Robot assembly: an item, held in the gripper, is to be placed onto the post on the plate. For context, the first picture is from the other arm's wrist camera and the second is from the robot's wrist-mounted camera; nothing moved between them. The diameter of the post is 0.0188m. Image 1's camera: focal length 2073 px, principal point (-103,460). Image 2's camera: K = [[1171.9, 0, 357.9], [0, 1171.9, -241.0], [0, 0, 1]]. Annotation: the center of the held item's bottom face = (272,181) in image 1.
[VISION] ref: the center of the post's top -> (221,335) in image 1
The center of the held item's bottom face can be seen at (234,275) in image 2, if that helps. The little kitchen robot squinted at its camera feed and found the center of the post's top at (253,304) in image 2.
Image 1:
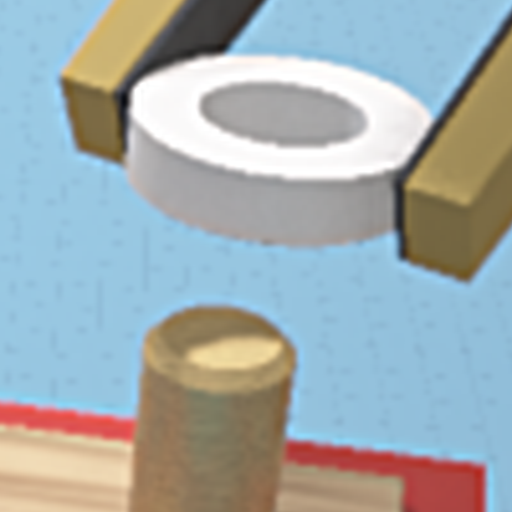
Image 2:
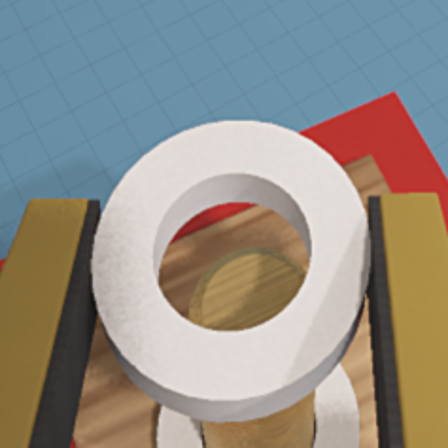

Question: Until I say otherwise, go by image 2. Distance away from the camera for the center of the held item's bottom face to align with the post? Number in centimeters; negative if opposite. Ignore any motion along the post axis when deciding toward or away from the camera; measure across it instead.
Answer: +0.45
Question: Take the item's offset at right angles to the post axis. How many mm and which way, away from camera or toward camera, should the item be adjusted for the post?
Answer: 4.5 mm away from the camera.
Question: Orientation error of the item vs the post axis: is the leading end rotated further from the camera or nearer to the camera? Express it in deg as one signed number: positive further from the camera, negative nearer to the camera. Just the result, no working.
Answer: +3.3
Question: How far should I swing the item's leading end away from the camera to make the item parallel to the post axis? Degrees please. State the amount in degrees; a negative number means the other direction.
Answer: -3.3
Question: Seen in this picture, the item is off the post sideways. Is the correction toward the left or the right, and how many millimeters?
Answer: Toward the right, 2.4 mm
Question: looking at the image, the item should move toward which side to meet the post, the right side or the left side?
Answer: the right side
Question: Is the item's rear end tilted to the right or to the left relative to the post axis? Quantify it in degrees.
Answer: 0.0°
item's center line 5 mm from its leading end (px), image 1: (278,142)
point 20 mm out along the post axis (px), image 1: (237,189)
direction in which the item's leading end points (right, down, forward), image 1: [-0.04, 0.84, 0.54]
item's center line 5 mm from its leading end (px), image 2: (233,260)
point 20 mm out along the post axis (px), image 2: (250,239)
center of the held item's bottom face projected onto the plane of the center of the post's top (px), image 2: (238,338)
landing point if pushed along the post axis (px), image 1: (254,325)
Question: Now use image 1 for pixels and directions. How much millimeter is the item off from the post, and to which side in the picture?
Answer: 3.8 mm to the right
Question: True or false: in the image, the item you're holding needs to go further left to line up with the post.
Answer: True
